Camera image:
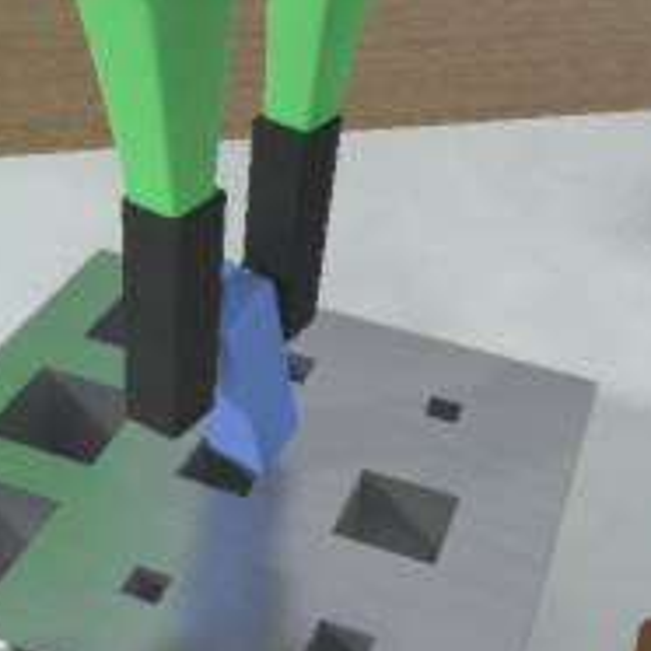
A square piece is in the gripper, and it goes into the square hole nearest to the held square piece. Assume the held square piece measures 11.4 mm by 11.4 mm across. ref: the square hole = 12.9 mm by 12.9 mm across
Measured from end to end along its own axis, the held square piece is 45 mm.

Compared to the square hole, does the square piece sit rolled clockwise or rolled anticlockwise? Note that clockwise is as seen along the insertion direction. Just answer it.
Clockwise
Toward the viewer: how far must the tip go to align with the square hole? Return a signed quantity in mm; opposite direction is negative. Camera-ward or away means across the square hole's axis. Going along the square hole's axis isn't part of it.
2.9
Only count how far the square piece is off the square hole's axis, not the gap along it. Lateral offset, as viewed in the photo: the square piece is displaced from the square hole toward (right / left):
Right
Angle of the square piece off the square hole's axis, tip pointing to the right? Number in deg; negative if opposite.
8.9
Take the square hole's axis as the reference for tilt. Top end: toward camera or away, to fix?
away
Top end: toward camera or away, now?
toward
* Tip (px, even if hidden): (254, 437)
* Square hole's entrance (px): (226, 462)
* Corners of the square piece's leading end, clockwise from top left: (246, 404), (293, 428), (263, 472), (216, 447)
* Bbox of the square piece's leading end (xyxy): [216, 404, 293, 472]
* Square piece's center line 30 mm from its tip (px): (230, 350)
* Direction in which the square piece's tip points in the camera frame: [0.09, 0.36, 0.93]
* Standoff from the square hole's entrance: 3.6 mm
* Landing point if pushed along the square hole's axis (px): (253, 453)
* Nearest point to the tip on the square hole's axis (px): (226, 447)
